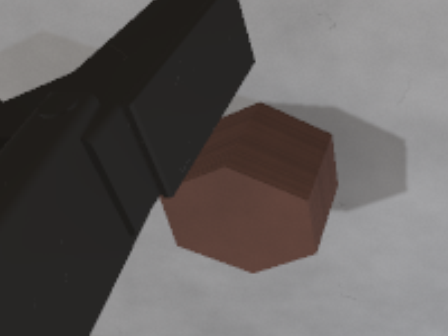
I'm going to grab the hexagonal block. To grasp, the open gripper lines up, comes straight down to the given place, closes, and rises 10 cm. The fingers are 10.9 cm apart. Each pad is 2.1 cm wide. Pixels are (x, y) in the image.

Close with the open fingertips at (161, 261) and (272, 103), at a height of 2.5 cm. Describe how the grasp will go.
It's held firmly, and lifts cleanly.
